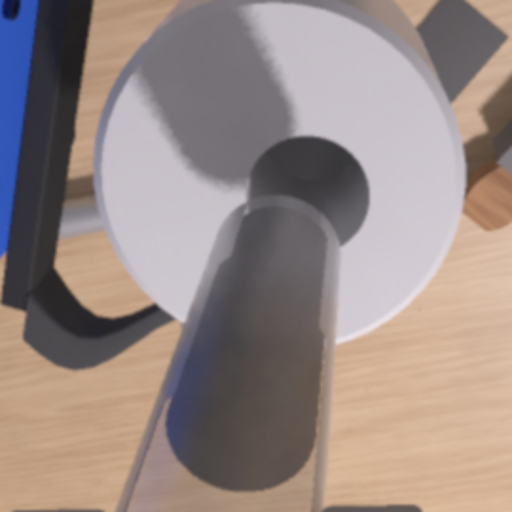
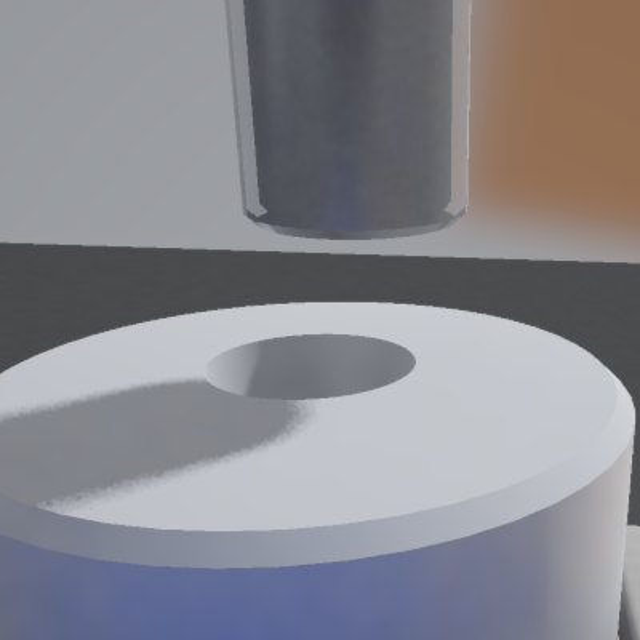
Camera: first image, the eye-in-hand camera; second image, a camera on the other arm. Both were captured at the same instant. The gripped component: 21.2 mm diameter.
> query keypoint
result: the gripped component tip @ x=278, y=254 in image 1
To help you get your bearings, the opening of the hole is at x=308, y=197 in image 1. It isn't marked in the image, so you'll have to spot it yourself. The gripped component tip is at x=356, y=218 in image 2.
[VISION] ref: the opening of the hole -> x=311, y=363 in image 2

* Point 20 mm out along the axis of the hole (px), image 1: x=305, y=235
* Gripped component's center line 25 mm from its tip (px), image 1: x=264, y=316
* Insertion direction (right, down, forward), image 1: [-0.03, -0.47, 0.88]
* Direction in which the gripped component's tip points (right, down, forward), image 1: [0.01, -0.47, 0.88]
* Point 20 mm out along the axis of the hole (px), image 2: x=298, y=167
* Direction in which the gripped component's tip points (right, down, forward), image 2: [-0.01, 0.91, 0.41]
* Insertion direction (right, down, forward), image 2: [0.01, 0.92, 0.38]
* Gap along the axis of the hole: 15.6 mm
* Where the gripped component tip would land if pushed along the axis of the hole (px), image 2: x=363, y=373
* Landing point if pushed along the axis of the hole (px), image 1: x=281, y=222

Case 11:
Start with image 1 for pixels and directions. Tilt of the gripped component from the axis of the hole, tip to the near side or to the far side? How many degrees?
0°

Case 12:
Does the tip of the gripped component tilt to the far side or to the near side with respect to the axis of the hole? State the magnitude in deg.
0°

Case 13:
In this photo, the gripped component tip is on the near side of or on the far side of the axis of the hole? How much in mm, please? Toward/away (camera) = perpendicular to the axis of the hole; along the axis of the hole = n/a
5.3 mm to the far side

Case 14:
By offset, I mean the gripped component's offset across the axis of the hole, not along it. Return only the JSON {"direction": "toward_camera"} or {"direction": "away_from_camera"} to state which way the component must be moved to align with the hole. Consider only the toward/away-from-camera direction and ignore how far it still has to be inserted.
{"direction": "toward_camera"}

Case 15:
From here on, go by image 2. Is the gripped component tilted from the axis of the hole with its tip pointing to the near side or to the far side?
Far side

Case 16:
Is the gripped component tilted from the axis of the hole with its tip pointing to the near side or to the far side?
Far side
